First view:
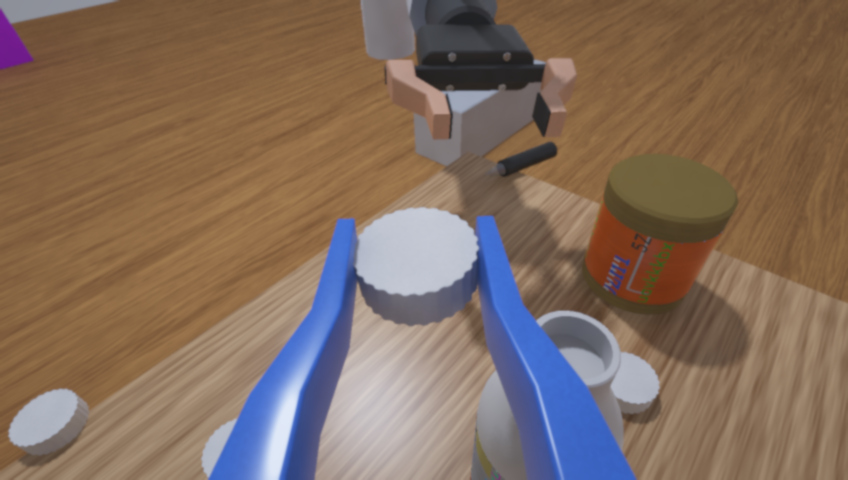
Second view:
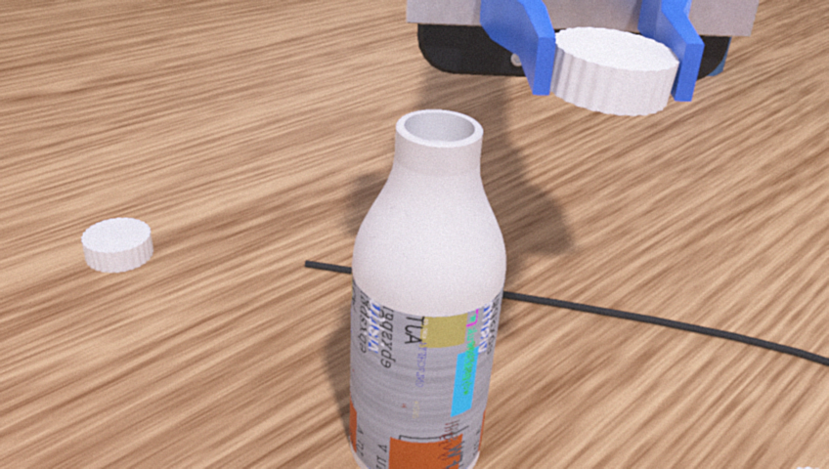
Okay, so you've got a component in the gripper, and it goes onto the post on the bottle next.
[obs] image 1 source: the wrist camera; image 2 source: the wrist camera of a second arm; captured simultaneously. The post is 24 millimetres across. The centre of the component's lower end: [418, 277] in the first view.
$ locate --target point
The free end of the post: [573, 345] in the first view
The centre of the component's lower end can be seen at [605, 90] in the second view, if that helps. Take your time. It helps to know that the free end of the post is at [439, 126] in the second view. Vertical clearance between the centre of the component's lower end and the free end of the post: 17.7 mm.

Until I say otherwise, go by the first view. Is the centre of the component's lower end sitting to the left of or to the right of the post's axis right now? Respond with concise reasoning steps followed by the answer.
Lower end at [418, 277], post at [573, 345]
Gap along the axis ≈ 17.7 mm
Pushed straight on, it lands at [421, 320]
Its miss has a component of 154.4 px to the left
Scale that way ≈ 3.69 px/mm
Offset = 154.4 / 3.69 = 41.8 mm
So: Left
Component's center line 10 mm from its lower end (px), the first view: [415, 249]
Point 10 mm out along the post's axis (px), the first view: [581, 322]
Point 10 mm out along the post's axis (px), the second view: [442, 92]
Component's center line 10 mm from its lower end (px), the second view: [614, 51]
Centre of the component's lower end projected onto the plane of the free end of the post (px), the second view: [592, 154]
